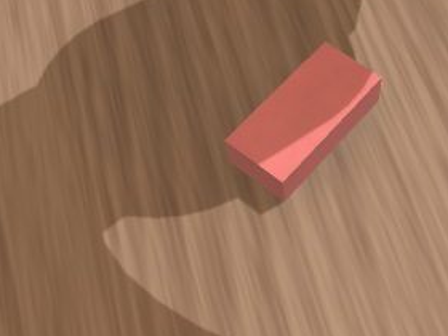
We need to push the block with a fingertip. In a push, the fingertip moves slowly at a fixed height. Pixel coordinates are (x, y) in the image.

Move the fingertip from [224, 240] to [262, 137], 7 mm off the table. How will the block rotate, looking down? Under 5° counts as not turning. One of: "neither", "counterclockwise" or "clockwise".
clockwise
